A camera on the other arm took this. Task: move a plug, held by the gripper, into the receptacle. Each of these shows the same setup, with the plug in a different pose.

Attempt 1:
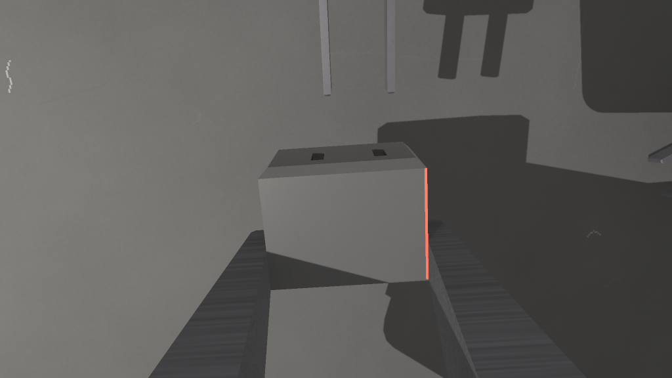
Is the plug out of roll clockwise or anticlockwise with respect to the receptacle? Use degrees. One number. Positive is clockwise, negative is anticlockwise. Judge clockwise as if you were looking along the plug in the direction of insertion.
1
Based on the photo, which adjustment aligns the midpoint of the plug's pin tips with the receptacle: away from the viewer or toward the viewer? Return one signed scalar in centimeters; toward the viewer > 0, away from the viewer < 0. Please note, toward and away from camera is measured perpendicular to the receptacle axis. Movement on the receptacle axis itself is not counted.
0.31
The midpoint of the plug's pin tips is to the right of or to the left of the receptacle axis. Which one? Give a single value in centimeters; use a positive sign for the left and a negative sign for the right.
-0.28
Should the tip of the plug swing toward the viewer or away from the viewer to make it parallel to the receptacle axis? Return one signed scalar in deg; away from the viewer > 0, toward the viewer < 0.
-5
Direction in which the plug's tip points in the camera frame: [0.04, 0.94, 0.35]
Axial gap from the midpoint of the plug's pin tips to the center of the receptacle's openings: 1.21 cm

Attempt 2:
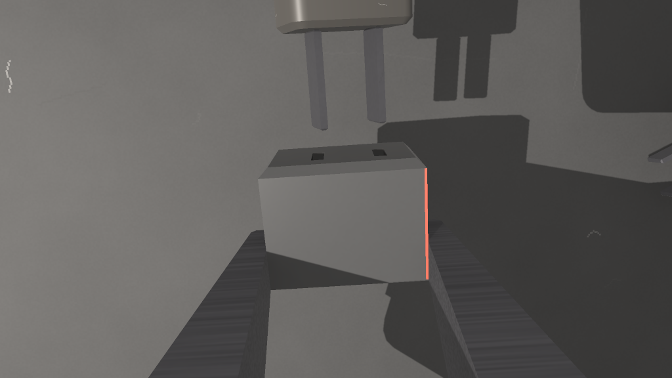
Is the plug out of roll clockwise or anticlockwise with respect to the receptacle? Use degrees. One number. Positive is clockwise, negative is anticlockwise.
-20
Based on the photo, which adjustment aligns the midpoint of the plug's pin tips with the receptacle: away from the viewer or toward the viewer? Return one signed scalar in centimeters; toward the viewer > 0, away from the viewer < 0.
0.23
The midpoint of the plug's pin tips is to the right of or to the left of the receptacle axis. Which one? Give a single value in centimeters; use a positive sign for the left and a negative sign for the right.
-0.04
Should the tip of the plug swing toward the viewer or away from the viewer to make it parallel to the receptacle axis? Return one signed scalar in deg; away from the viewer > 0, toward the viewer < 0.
0
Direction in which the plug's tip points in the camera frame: [0.07, 0.96, 0.28]
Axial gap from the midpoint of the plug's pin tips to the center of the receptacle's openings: 0.57 cm

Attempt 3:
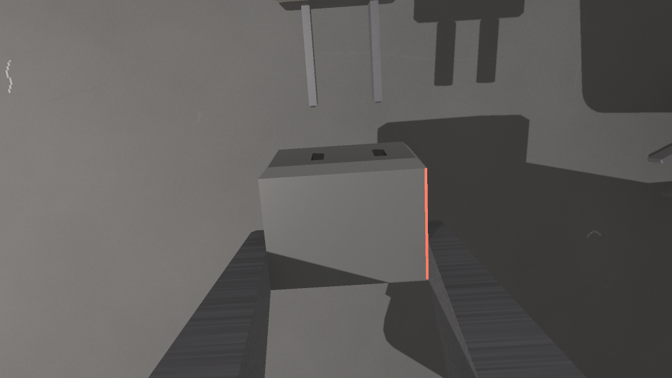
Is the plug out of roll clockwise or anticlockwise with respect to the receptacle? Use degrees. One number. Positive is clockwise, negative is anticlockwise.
0
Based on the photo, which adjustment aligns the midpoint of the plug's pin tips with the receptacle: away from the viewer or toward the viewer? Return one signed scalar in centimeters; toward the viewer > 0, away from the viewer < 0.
0.00
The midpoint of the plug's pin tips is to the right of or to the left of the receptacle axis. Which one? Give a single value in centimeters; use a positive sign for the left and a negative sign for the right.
0.00
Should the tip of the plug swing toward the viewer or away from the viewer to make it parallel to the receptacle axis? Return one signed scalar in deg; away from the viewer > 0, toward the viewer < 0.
0
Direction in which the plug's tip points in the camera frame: [0.07, 0.96, 0.27]
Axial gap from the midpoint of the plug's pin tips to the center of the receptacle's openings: 1.03 cm

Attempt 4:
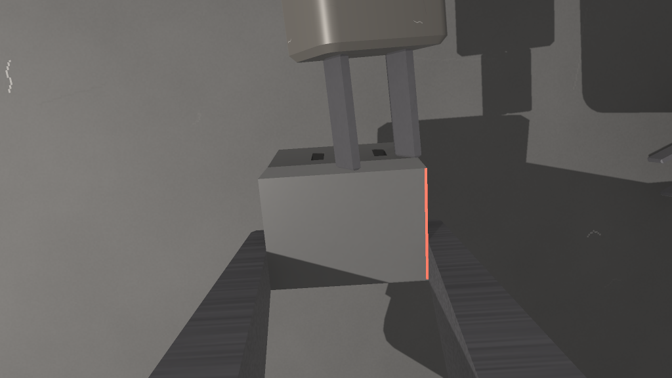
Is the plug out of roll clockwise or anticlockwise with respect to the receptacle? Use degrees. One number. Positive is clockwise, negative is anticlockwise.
-27
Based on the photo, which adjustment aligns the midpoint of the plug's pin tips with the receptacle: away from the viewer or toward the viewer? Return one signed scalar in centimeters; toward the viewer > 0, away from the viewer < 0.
-1.24
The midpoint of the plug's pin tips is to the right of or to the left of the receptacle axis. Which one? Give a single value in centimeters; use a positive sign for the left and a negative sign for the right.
-0.58
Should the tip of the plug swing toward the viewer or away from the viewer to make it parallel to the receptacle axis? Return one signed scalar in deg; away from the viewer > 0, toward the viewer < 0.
4
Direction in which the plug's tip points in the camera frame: [0.12, 0.97, 0.20]
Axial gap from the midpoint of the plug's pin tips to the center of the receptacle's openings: 0.07 cm

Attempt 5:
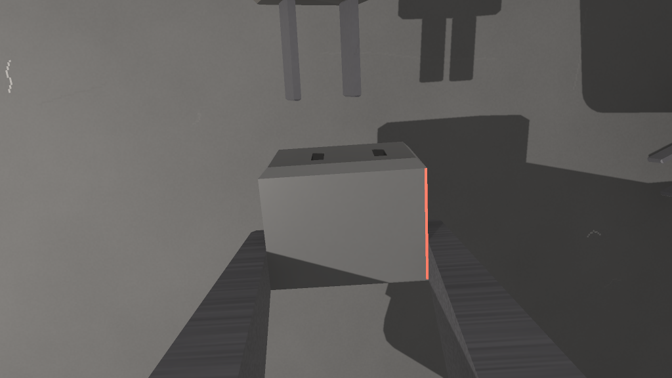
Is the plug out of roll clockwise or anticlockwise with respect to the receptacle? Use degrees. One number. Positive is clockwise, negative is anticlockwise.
-21
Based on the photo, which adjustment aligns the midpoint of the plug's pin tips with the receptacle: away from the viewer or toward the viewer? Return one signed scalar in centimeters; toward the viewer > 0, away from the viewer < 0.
0.18
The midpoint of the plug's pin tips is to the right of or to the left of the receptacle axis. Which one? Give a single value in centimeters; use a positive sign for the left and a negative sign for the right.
0.44
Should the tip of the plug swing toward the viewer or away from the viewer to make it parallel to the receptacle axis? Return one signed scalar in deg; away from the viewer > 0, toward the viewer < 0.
2
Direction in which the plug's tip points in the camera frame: [0.05, 0.97, 0.24]
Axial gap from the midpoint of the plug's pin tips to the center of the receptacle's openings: 1.15 cm

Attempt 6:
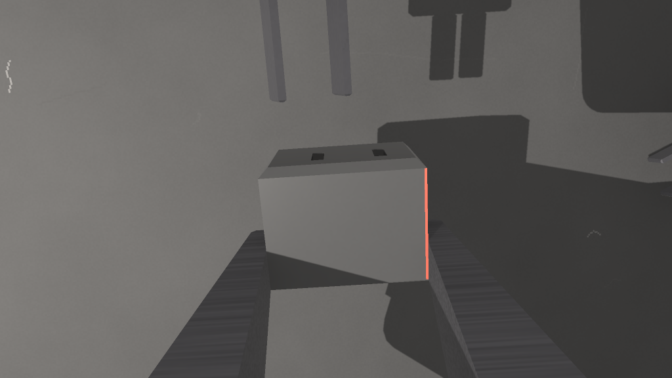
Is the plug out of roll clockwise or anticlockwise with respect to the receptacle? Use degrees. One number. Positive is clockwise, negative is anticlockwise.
-22
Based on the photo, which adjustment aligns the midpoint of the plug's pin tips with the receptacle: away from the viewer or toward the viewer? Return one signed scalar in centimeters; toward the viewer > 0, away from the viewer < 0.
-0.57
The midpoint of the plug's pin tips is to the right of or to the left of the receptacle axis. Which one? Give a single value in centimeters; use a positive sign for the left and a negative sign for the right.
0.66
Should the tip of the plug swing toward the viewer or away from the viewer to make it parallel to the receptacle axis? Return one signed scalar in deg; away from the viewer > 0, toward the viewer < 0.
0
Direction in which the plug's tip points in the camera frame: [0.07, 0.96, 0.27]
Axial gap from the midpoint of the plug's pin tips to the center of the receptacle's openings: 1.23 cm

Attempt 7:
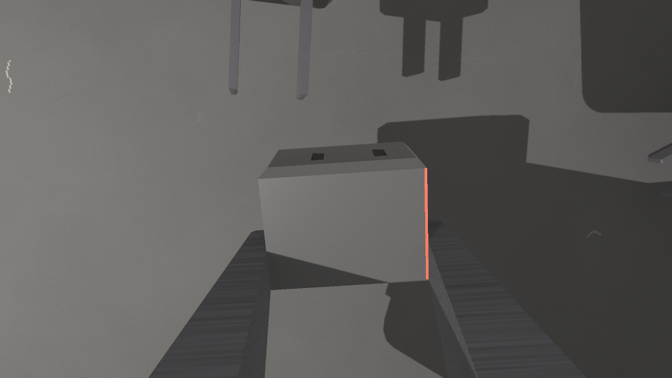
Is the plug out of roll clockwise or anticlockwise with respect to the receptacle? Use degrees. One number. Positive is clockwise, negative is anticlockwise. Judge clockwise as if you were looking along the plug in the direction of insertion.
-11
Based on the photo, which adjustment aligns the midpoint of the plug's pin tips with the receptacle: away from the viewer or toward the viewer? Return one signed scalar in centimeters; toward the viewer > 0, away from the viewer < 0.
-0.56
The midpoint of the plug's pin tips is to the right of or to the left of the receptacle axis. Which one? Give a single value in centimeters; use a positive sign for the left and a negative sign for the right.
1.48
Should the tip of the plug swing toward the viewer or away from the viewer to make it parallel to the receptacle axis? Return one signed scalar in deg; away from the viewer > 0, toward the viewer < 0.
11
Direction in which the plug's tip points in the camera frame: [-0.05, 1.00, 0.07]
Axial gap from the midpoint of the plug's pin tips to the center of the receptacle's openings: 1.34 cm

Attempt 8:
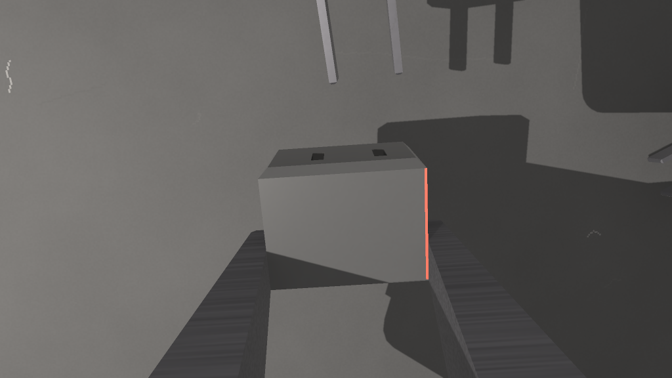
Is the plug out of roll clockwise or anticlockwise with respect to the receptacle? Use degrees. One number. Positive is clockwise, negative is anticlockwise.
4
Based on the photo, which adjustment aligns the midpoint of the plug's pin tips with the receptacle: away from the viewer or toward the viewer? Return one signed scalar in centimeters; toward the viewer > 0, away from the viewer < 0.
0.03
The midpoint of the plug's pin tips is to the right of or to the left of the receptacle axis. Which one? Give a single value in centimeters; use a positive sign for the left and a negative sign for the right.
-0.44
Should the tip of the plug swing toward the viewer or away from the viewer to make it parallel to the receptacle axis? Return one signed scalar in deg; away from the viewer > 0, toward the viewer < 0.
-5
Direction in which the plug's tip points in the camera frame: [0.15, 0.93, 0.34]
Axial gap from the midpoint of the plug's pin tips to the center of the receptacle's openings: 1.52 cm
